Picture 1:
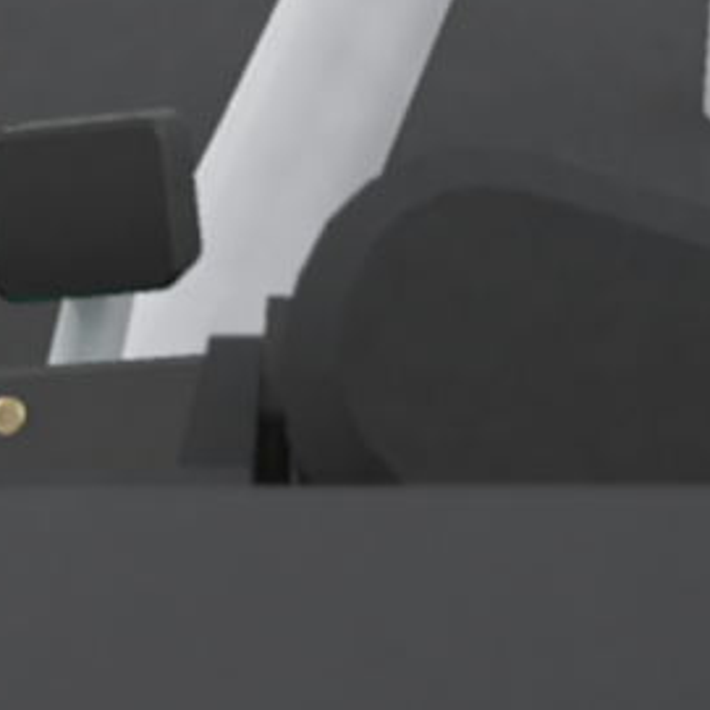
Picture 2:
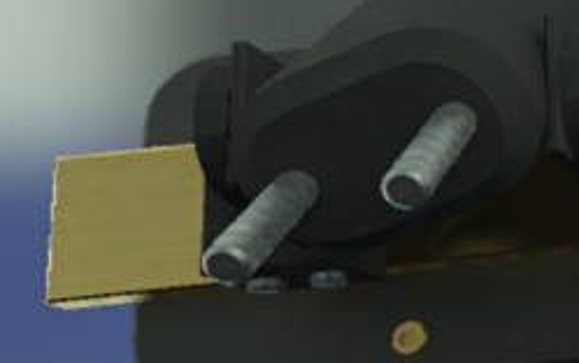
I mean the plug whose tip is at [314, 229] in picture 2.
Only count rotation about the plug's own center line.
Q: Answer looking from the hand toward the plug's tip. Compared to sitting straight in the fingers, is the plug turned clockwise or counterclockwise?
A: Clockwise
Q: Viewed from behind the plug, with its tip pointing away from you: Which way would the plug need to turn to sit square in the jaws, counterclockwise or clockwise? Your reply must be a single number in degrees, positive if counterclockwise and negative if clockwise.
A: 19
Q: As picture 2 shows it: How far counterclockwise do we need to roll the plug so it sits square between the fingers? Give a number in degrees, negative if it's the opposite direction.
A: -19
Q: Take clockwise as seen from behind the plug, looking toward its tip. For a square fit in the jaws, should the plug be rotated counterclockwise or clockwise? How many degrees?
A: 19° counterclockwise
